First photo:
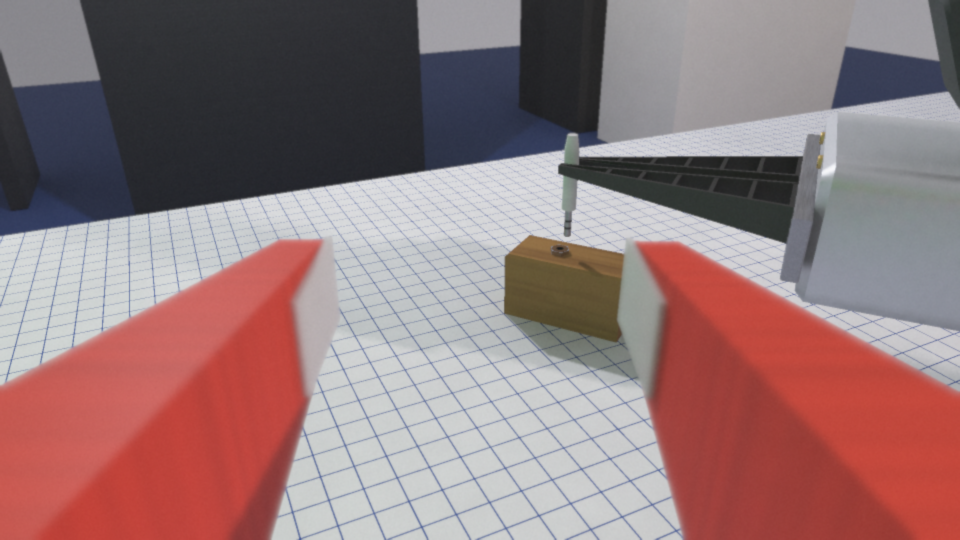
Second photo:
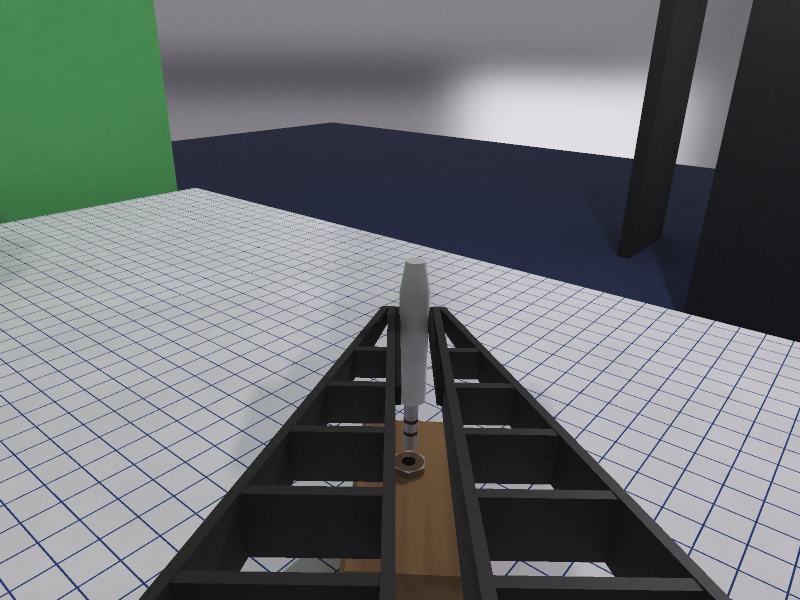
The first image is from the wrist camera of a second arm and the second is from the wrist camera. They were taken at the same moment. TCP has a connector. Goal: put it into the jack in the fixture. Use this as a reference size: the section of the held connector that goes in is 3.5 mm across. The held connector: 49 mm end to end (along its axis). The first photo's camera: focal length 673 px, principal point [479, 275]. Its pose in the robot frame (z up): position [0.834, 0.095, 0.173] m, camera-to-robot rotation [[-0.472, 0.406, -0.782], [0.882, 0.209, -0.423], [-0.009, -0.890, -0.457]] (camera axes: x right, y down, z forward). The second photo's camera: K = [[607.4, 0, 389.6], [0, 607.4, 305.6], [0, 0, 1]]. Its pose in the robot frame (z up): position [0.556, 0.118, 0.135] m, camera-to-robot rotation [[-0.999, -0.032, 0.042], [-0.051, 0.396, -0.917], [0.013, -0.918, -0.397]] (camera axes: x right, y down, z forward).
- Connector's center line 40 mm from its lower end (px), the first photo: [571, 154]
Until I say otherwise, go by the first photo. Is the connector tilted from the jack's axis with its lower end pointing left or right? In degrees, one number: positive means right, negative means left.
0
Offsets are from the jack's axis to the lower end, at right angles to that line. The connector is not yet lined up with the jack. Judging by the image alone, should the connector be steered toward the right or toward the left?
Toward the left
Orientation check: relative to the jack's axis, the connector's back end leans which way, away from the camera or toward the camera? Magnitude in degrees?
0°
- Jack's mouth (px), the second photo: [408, 461]
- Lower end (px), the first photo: [567, 236]
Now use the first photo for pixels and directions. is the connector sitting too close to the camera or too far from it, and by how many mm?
too close to the camera, 1 mm
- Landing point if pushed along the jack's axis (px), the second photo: [409, 469]
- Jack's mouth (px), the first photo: [559, 248]
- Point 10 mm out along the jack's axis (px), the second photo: [409, 429]
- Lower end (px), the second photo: [410, 446]
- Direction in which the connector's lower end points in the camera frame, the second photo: [-0.01, 0.92, 0.40]
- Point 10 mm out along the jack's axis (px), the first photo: [560, 229]
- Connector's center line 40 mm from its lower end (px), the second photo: [414, 299]
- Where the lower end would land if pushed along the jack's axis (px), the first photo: [566, 249]
